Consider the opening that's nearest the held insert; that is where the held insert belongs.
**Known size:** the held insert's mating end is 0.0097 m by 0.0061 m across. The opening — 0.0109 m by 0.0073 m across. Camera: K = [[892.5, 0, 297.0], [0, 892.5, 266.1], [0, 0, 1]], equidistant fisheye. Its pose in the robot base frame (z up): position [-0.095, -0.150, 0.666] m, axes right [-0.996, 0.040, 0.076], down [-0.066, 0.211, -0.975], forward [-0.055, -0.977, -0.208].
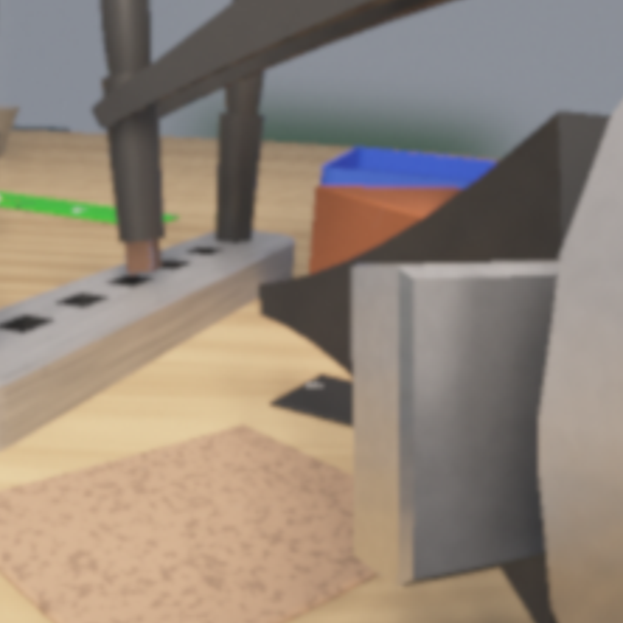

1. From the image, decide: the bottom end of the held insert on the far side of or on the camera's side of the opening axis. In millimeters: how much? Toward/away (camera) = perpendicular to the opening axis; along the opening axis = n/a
Hard to tell from this view: probably between 6.0 mm to the camera's side and 6.0 mm to the far side. A closer look or another angle would help.

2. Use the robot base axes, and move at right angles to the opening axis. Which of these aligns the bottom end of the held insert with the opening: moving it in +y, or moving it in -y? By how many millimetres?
Hard to tell from this view: probably between 7.0 mm -y and 3.0 mm +y. A closer look or another angle would help.

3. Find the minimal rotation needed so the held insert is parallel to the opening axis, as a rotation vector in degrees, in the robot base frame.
[-7, -8, 0]

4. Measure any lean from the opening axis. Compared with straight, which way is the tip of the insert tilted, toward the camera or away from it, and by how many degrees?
Toward the camera, 9°

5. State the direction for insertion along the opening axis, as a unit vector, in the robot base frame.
[0.00, 0.00, -1.00]

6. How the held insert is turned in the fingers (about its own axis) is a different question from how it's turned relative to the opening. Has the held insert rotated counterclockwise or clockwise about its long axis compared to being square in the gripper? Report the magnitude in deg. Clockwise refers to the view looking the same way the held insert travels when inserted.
Hard to tell from this view: probably between 18 degrees clockwise and 12 degrees counterclockwise. I'd look again from closer, or from another side.

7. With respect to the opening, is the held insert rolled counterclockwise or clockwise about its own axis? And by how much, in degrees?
Unclear from this view: probably between 9 degrees clockwise and 21 degrees counterclockwise. A closer look or another angle would help.

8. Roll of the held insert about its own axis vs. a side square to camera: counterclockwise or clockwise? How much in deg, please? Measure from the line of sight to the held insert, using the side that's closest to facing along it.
Unclear from this view: probably between 30 degrees clockwise and 0 degrees. I'd look again from closer, or from another side.

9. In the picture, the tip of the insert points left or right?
right
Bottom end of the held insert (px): [144, 270]
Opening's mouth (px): [130, 280]
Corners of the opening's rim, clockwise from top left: [103, 283], [127, 273], [156, 278], [133, 287]
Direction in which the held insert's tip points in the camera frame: [0.08, 0.99, 0.08]
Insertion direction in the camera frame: [-0.08, 0.98, 0.21]
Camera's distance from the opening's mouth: 19.6 cm
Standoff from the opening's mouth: 2.7 mm
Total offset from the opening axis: 3.4 mm
